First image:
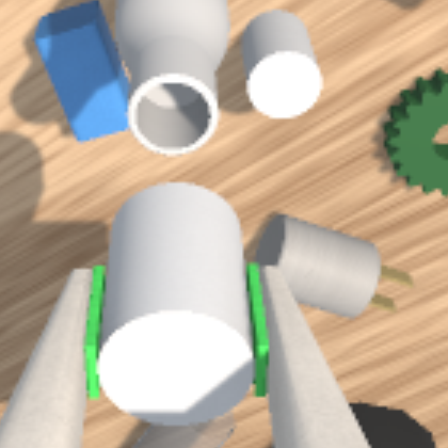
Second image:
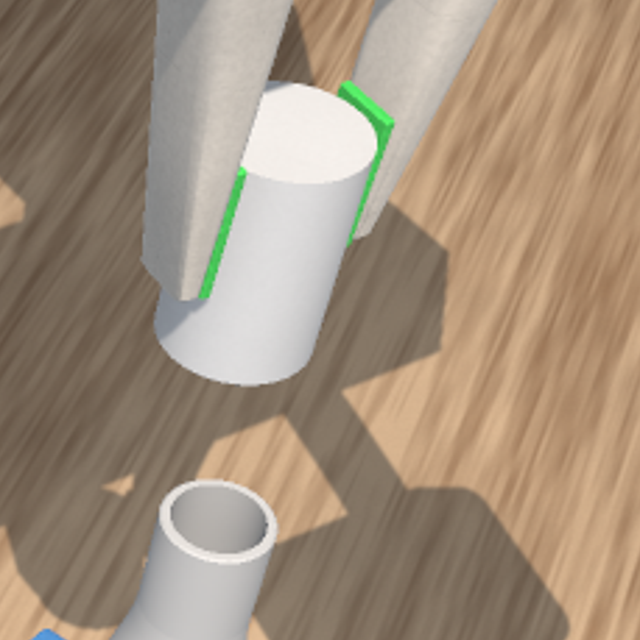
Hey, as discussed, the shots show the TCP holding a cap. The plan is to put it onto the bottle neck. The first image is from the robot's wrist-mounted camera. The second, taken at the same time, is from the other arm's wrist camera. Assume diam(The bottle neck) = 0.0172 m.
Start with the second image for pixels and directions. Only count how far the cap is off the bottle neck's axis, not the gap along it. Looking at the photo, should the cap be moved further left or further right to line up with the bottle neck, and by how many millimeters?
Further right, 4.9 mm
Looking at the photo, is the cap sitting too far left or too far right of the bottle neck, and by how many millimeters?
Too far left, 4.9 mm
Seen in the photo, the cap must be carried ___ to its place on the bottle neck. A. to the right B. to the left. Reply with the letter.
A
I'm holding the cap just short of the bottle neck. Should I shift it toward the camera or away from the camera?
I should shift it toward the camera.
